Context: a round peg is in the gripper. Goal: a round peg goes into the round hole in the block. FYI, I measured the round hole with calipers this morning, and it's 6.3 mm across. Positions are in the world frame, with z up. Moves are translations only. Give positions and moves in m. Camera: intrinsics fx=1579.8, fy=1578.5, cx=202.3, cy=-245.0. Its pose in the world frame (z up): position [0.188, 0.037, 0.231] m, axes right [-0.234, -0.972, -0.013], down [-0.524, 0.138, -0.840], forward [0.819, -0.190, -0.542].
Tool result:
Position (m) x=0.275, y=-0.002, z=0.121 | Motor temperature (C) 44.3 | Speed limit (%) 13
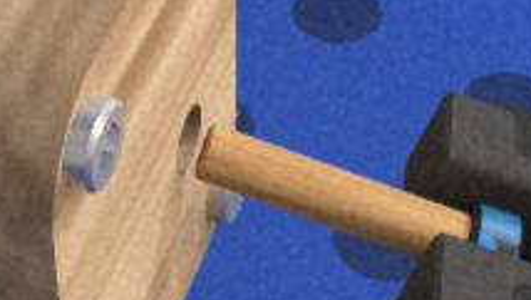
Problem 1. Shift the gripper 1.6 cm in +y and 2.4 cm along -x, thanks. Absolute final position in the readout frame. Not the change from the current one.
x=0.251, y=0.014, z=0.121
